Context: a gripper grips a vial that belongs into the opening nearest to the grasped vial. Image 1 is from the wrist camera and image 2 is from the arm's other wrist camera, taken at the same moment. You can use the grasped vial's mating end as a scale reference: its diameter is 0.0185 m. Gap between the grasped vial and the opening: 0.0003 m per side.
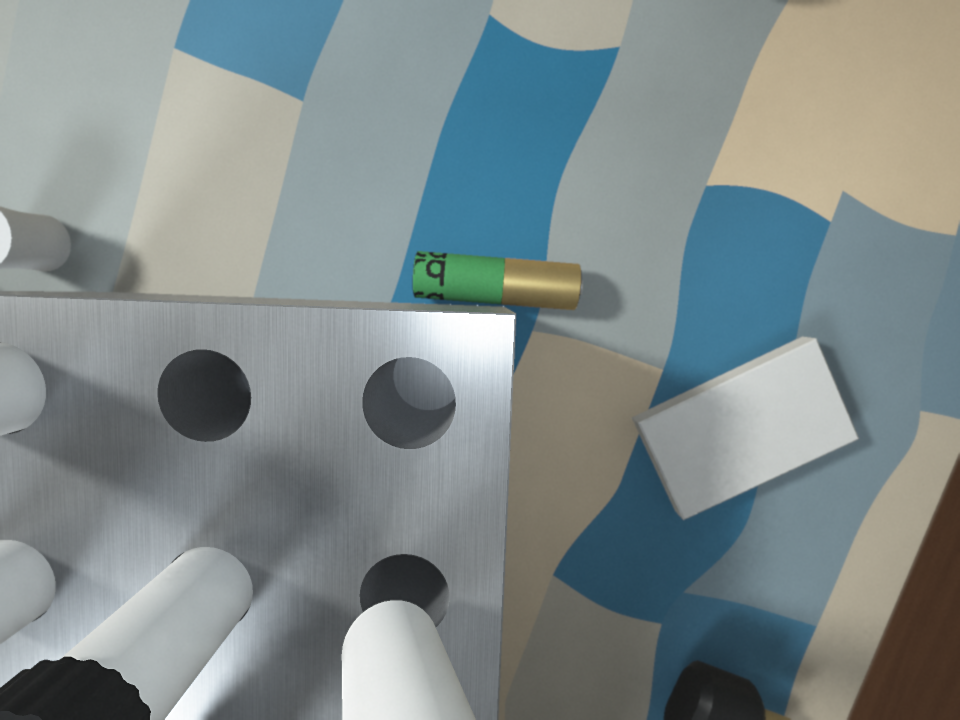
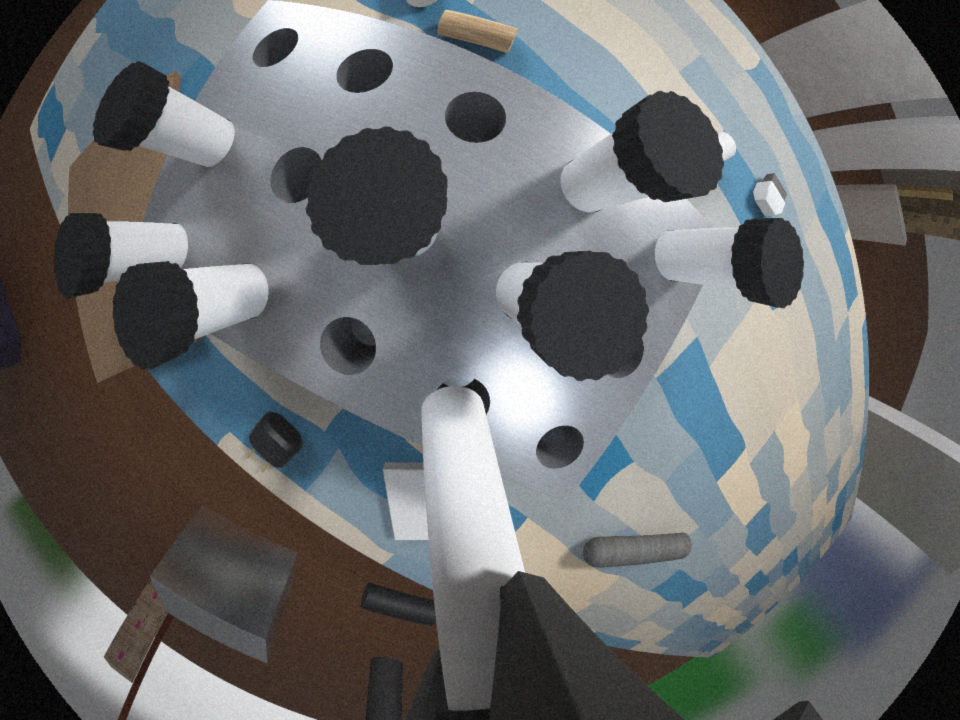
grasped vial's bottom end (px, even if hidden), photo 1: [390, 647]
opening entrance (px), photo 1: [404, 596]
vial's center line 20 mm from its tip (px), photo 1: [402, 700]
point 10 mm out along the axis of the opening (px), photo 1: [397, 624]
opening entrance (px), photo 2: [461, 403]
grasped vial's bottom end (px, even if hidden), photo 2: [452, 408]
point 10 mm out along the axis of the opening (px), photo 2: [463, 416]
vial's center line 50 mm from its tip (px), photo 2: [477, 571]
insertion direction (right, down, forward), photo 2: [-0.11, -0.28, 0.95]
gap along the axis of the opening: 10.6 mm
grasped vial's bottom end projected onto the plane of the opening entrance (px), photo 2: [451, 394]
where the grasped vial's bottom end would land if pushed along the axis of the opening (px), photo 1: [399, 616]
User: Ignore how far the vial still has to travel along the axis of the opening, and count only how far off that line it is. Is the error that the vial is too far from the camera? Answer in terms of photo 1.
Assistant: Yes
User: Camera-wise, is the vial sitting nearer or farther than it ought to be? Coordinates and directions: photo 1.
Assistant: farther
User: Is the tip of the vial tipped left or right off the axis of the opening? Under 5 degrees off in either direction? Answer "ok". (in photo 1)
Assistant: left
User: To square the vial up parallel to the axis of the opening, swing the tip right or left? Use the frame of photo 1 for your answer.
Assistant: right
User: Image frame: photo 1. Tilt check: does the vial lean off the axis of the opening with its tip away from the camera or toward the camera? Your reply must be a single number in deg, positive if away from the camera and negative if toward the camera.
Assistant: 15
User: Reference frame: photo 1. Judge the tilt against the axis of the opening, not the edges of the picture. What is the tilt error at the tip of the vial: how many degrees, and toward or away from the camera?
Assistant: 15° away from the camera
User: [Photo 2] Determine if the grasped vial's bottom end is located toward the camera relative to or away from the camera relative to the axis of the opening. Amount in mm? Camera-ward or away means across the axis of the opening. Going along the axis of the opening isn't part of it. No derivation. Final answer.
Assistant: toward, 3.4 mm
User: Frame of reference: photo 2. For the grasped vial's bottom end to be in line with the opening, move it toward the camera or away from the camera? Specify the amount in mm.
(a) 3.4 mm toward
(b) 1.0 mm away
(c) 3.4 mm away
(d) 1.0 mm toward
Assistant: c
